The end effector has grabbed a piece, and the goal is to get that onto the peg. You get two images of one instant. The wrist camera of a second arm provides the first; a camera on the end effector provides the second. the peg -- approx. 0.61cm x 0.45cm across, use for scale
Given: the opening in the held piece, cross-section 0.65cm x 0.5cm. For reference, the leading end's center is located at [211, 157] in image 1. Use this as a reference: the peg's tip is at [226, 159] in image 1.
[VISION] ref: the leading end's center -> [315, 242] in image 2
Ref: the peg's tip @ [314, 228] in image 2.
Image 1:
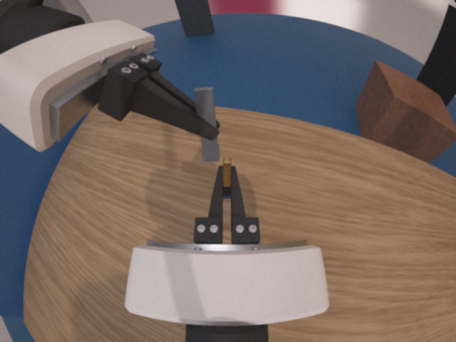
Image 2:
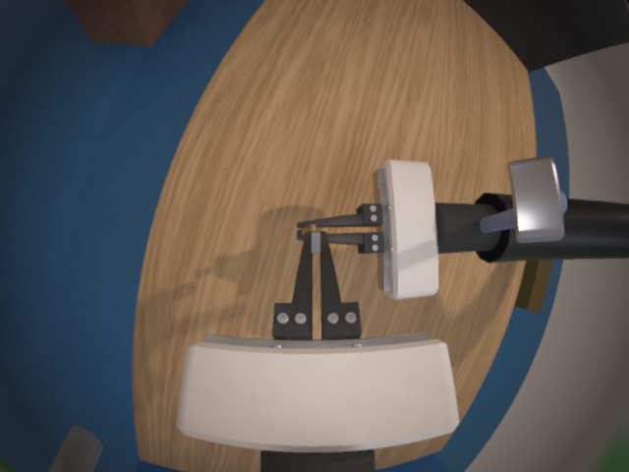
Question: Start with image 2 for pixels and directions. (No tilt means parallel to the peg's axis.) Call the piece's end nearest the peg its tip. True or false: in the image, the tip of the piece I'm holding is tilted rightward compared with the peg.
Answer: True

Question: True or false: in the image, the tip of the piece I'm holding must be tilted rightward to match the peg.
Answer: False

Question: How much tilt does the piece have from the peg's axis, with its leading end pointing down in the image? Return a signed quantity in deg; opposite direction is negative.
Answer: -3

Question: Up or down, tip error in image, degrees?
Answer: Up 3°

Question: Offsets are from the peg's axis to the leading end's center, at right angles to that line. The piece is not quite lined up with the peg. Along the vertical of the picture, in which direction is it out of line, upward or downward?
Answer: Downward

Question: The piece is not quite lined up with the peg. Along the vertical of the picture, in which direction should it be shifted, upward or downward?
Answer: Upward
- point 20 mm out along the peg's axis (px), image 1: [226, 142]
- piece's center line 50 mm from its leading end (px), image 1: [203, 90]
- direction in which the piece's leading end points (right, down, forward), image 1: [0.04, 0.68, 0.73]
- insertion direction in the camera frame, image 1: [0.00, 0.50, 0.87]
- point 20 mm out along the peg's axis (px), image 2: [320, 225]
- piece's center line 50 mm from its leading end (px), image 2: [315, 242]
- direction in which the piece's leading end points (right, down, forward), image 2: [0.01, 0.02, 1.00]
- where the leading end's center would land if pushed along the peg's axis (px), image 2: [314, 242]
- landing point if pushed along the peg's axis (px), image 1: [212, 160]
